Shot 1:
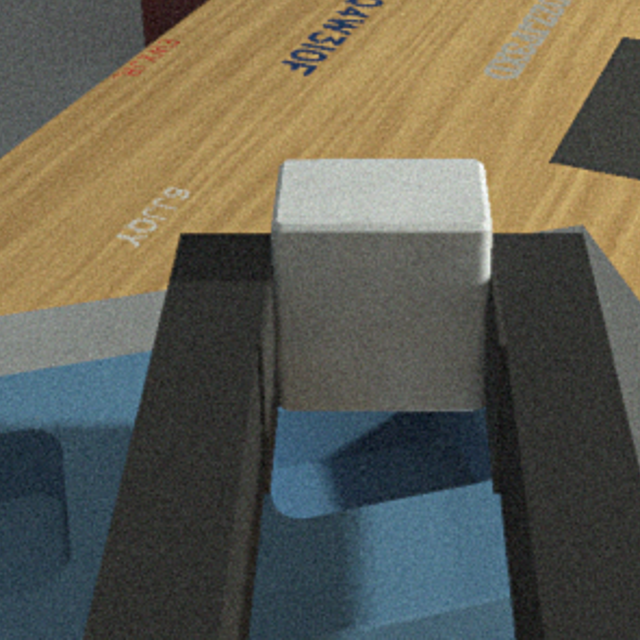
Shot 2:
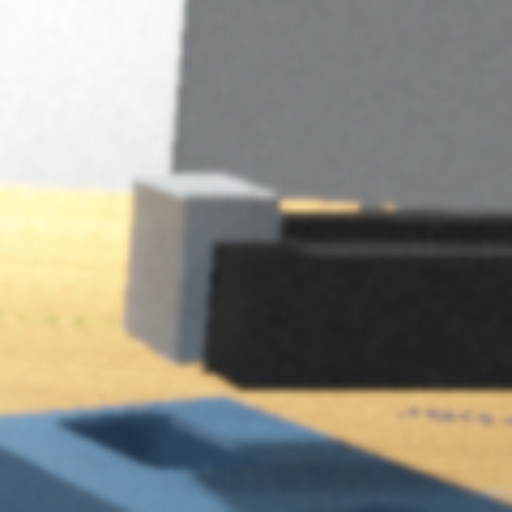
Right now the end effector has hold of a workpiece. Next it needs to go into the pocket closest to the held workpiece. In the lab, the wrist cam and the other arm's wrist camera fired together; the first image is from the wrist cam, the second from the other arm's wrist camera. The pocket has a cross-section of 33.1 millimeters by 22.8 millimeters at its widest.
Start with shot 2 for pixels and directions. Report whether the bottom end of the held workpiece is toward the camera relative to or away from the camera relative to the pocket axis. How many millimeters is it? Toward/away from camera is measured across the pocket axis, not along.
away, 3 mm
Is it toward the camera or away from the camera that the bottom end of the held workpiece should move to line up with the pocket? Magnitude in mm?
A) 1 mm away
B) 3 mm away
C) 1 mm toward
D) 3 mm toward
D
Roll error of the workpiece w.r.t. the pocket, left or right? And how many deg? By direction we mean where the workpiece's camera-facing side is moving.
left, 15 degrees
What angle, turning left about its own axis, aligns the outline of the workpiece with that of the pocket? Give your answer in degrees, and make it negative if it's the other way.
-15
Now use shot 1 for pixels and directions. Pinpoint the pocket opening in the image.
x=373, y=439
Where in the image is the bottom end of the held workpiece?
x=382, y=372
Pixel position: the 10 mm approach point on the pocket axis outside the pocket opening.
x=373, y=384
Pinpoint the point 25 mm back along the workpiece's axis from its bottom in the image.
x=381, y=219
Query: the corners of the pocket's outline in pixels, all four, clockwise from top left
x=249, y=409, x=455, y=372, x=505, y=470, x=279, y=515
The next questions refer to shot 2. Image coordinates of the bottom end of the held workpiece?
x=191, y=348
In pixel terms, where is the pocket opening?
x=159, y=439
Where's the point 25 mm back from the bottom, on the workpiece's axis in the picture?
x=203, y=210
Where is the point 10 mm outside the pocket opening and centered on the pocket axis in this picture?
x=163, y=385
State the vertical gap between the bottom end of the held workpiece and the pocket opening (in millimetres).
16 mm
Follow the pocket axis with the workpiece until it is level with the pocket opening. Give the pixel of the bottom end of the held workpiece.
x=184, y=437
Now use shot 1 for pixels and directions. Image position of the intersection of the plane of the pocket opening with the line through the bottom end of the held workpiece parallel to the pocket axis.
x=382, y=464
